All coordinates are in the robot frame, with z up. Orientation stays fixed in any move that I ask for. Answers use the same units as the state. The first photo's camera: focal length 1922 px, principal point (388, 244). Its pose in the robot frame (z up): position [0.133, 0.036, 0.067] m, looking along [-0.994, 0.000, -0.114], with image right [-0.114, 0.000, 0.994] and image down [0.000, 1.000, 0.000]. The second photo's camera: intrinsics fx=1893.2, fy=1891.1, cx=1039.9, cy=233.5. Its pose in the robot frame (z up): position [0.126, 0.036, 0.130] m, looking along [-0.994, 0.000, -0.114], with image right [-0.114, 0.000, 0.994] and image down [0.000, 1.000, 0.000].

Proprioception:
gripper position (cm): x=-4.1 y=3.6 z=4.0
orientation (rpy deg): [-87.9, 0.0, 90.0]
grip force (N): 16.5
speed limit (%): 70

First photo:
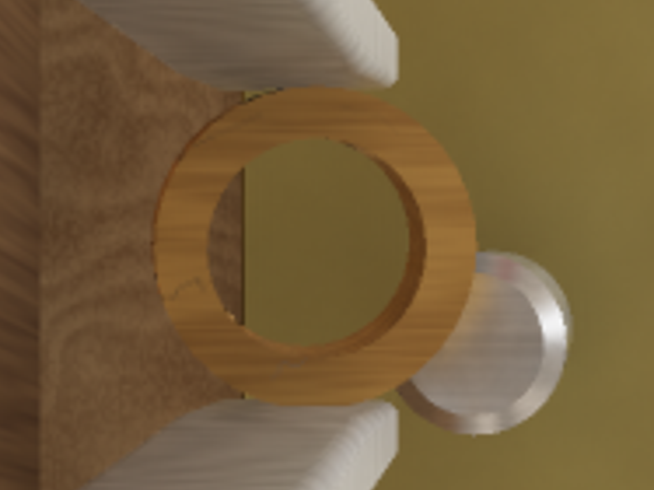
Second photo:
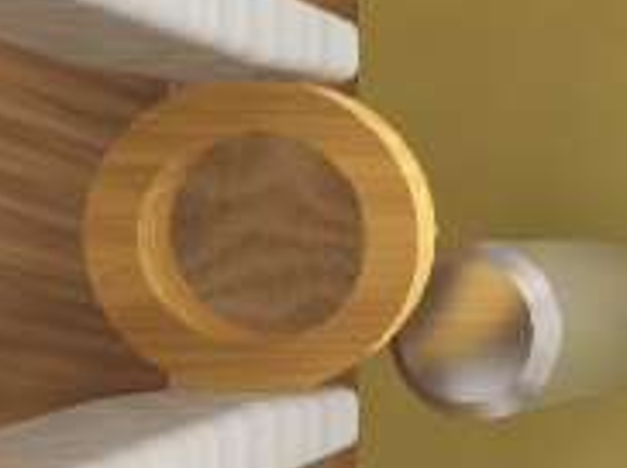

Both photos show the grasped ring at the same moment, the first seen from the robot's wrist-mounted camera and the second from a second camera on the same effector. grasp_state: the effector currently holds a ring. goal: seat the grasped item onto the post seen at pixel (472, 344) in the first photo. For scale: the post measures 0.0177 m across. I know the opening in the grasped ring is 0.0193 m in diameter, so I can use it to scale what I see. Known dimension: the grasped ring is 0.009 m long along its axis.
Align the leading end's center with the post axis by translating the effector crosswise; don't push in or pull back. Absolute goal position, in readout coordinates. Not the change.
x=-4.1 y=4.6 z=5.5
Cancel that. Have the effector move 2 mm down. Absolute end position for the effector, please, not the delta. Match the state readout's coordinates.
x=-4.1 y=3.6 z=3.8
